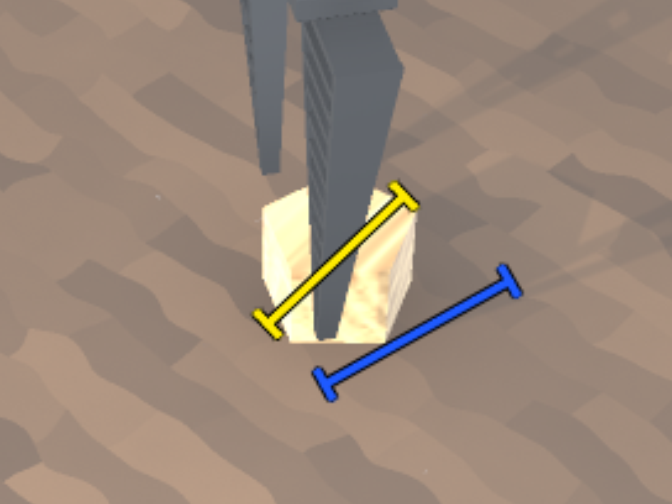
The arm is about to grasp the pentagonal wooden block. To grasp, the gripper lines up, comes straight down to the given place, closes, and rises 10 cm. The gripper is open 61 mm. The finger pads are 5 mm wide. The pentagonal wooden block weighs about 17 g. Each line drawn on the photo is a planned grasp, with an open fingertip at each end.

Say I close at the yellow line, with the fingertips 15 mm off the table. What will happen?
It's held firmly, and lifts cleanly.
